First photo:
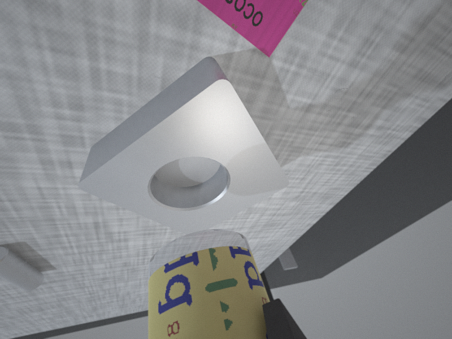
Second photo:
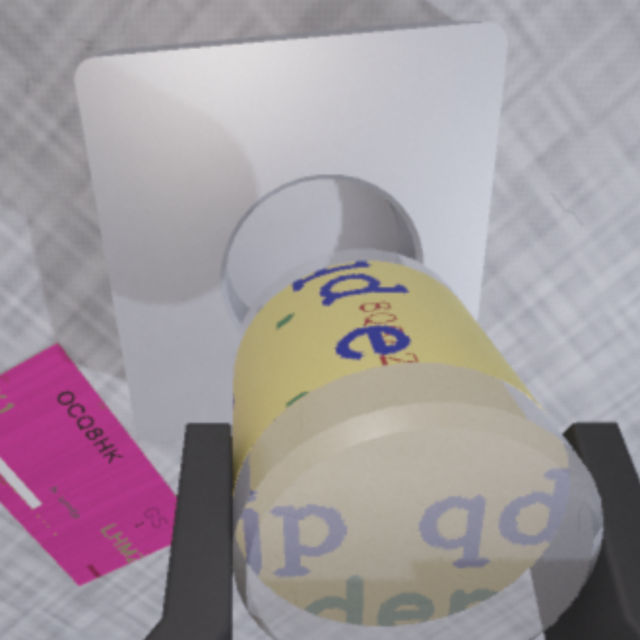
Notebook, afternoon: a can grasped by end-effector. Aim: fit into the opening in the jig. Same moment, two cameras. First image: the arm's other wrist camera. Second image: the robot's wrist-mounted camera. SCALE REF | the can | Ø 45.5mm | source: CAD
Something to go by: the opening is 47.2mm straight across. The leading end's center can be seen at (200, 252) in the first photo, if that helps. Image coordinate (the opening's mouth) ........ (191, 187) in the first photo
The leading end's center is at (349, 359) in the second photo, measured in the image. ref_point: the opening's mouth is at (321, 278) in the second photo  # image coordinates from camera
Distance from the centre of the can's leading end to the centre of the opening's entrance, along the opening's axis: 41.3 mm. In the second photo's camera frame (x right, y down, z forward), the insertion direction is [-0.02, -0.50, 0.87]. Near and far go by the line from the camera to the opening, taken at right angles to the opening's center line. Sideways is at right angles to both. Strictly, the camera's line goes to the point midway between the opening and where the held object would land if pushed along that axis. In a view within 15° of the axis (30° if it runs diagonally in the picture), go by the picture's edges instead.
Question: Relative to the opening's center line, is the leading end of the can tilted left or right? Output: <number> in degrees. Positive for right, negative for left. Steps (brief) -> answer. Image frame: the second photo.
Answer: Leading end at (349, 359)
50 mm back along its center line: (405, 531)
If it were straight, that would be at (414, 531)
The difference has a component of 9.0 px left
At about 7.75 px/mm, that's 9.0 / 7.75 = 1.2 mm
Its back end leans asin(1.2 / 50) = 1° that way, so its leading end points right
Answer: 1
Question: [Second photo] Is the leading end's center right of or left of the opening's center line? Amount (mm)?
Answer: 0.5 mm left
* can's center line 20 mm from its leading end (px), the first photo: (209, 301)
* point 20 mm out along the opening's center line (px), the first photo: (195, 215)
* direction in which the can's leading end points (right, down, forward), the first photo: [-0.26, -0.69, 0.68]
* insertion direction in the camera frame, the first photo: [-0.24, -0.70, 0.67]
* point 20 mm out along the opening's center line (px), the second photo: (333, 309)
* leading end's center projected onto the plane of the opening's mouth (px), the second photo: (321, 283)
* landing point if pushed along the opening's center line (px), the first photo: (189, 186)
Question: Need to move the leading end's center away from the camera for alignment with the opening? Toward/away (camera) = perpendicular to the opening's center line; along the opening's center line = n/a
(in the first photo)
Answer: yes
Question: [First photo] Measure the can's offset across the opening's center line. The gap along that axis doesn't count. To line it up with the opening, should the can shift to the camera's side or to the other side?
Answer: the other side
